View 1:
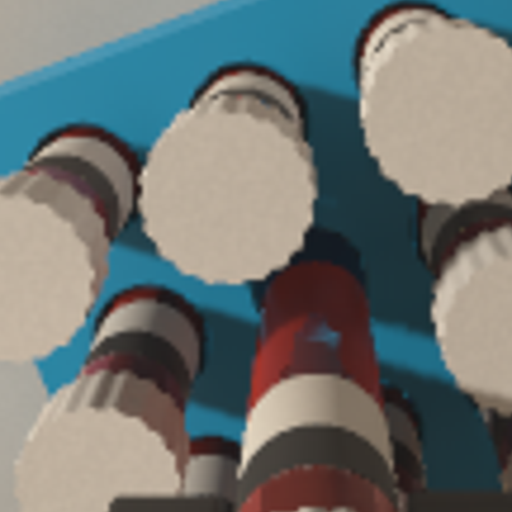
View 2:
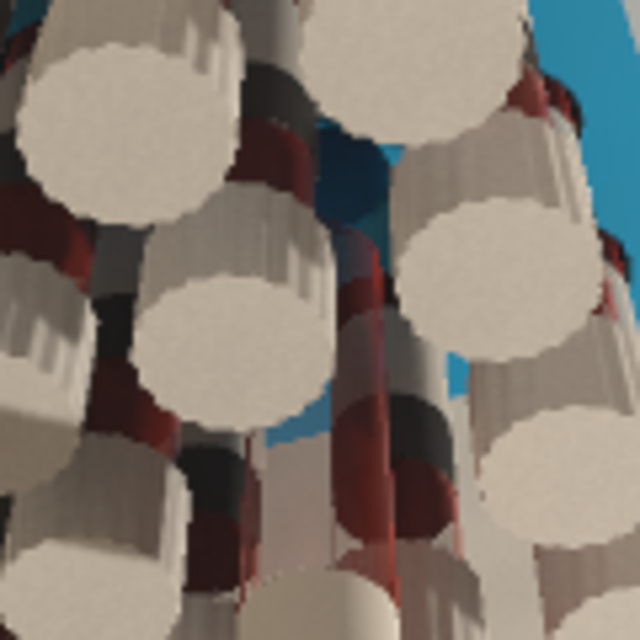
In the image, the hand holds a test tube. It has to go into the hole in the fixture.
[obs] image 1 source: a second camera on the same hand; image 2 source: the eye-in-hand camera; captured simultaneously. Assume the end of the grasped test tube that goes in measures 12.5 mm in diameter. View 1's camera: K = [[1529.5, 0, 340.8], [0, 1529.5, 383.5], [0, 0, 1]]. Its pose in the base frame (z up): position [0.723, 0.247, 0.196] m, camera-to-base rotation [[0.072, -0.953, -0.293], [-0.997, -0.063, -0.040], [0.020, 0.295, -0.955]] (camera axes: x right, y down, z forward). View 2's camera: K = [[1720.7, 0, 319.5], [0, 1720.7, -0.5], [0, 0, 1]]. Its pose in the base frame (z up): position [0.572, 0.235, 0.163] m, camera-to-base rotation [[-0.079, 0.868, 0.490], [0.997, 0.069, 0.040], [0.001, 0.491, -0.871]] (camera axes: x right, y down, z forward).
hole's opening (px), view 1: (309, 284)
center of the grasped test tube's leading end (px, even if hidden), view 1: (315, 312)
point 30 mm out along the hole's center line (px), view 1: (309, 350)
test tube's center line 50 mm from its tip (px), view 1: (316, 462)
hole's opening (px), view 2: (323, 180)
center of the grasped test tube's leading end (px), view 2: (317, 262)
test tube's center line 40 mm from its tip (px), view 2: (317, 575)
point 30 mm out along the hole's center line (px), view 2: (324, 371)
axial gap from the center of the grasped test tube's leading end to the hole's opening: 14.0 mm
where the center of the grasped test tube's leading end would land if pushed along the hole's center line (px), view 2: (317, 180)
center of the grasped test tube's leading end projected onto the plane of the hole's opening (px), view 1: (314, 284)

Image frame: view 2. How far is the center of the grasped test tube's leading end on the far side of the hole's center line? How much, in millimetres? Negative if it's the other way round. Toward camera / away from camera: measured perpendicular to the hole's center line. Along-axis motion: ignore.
0.0

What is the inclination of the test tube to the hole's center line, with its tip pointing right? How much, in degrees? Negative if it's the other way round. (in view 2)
0

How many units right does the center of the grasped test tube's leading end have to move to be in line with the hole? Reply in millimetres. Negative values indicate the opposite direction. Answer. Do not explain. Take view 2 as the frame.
0.6
